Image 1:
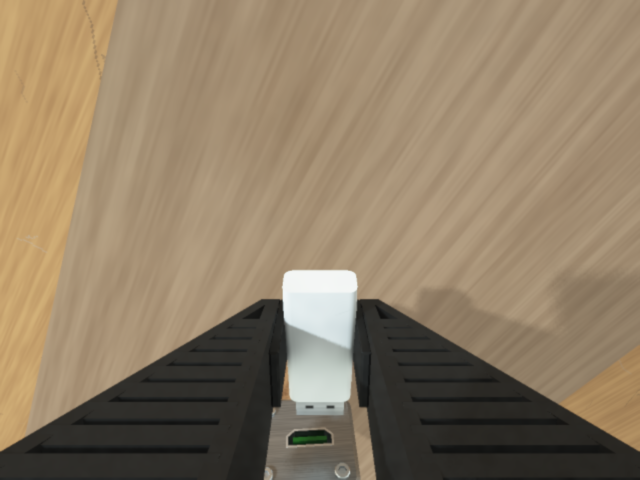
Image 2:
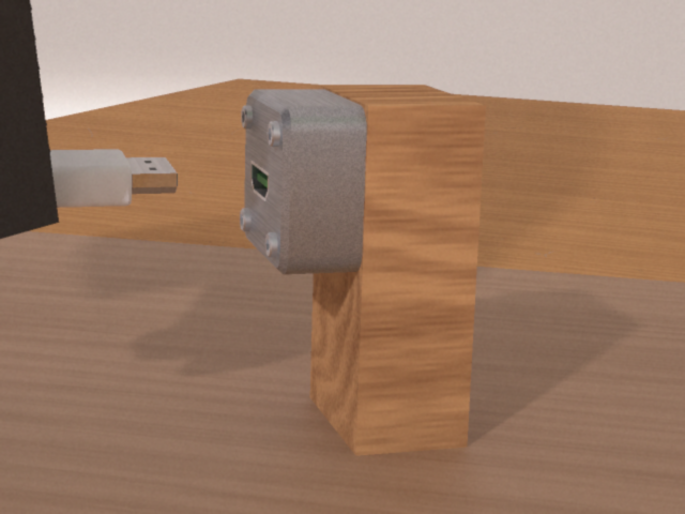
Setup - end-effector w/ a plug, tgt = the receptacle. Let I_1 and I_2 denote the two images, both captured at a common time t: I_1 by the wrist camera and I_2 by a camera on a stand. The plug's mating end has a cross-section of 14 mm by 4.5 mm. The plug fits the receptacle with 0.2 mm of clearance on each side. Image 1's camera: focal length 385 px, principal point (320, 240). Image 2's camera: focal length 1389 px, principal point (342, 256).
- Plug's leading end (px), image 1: (320, 408)
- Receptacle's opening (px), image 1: (309, 437)
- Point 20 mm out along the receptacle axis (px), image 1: (308, 400)
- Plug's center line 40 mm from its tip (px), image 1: (319, 312)
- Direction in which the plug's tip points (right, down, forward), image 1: [0.00, 0.83, 0.55]
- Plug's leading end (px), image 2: (171, 176)
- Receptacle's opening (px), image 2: (259, 181)
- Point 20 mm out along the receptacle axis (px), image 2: (159, 183)
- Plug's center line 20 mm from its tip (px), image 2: (68, 177)
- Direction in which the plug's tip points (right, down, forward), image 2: [0.96, -0.03, 0.28]
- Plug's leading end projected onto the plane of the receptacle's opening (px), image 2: (256, 174)
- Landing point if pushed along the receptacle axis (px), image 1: (320, 439)

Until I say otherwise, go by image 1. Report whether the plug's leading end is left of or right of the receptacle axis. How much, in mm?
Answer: Right, 3 mm

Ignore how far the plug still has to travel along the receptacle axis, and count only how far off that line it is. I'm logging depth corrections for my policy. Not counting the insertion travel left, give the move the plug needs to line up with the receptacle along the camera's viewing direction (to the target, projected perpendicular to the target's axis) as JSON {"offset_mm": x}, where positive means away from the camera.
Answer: {"offset_mm": 1}

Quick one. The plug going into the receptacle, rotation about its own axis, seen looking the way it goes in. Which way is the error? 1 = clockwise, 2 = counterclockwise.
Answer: 1

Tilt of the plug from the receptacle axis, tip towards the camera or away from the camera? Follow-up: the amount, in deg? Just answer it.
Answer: 0°

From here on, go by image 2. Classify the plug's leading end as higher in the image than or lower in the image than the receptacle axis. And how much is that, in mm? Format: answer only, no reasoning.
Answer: Higher, 1 mm
